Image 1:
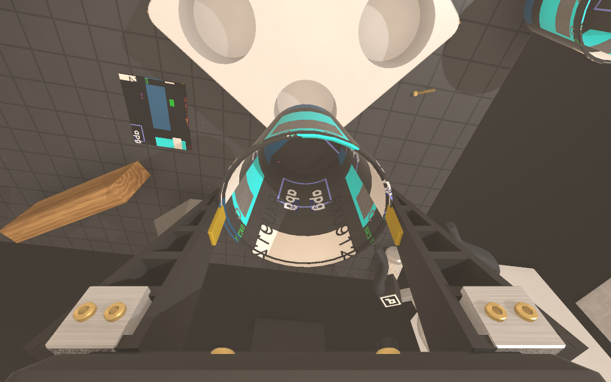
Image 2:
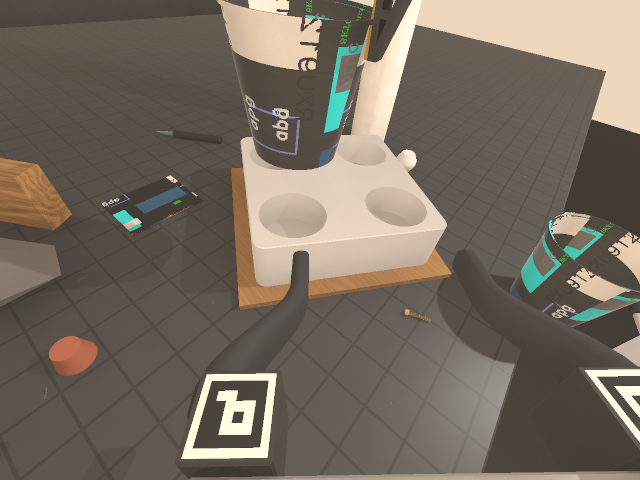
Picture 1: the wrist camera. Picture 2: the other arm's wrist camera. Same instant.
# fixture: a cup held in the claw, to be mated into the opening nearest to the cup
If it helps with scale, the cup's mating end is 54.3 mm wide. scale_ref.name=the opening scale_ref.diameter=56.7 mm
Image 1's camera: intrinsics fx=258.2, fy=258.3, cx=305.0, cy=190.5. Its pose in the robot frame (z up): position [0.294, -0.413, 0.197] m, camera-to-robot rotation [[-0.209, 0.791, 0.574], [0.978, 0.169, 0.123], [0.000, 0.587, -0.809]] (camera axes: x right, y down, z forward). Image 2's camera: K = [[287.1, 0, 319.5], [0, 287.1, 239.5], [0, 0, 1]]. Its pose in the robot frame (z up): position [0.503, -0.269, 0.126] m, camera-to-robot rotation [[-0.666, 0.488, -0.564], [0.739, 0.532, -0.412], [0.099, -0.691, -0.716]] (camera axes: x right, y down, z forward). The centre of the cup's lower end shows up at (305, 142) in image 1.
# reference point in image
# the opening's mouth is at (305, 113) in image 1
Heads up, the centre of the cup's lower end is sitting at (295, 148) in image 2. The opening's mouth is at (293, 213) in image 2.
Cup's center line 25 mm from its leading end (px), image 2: (297, 111)
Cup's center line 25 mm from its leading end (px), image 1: (305, 159)
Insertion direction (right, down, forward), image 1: [0.00, -0.59, 0.81]
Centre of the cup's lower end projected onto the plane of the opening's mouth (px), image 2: (292, 214)
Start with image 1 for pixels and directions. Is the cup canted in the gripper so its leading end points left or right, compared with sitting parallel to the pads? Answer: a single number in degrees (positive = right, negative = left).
0
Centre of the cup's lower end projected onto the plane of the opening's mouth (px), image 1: (305, 113)
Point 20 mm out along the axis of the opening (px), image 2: (294, 194)
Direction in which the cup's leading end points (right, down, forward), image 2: [-0.10, 0.69, 0.72]
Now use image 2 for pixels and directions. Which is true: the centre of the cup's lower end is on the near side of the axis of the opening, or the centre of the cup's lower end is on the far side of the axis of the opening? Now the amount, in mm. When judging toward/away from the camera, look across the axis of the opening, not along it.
0.4 mm to the near side
